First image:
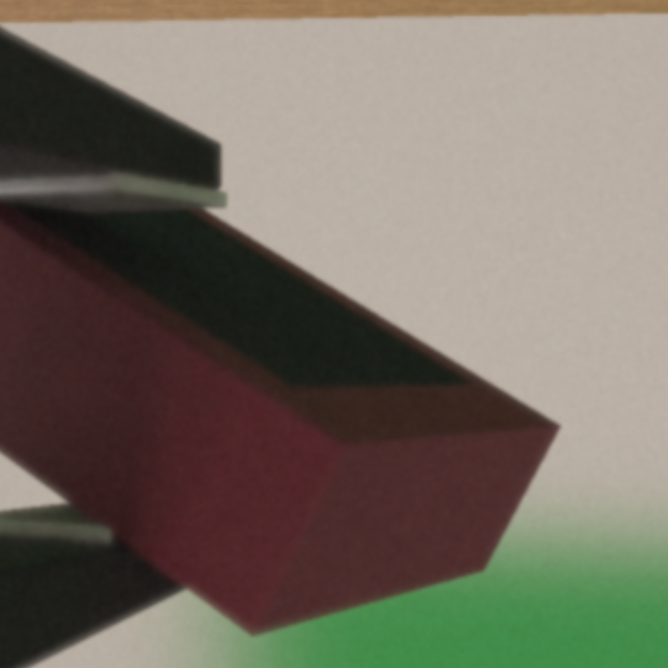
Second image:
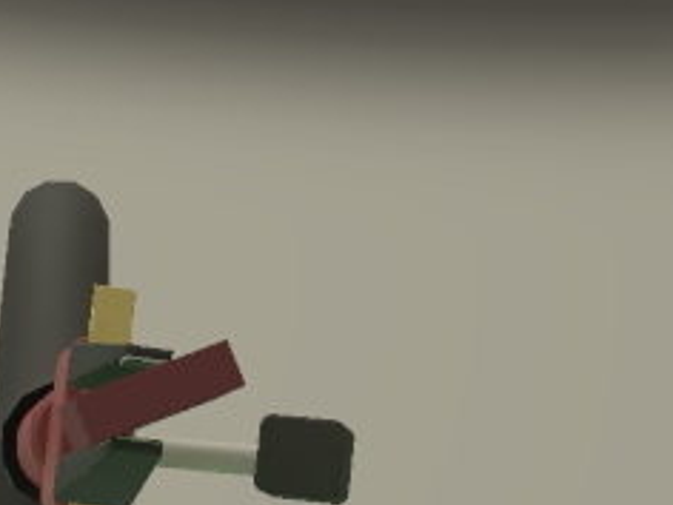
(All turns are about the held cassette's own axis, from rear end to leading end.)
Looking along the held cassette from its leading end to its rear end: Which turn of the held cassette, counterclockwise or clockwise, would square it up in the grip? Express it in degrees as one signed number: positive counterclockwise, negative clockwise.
-28
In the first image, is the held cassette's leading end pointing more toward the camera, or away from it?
Away
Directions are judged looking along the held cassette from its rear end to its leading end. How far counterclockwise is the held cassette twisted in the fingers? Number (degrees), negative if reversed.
-28
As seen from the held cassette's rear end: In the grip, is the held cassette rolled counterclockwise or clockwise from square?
Clockwise
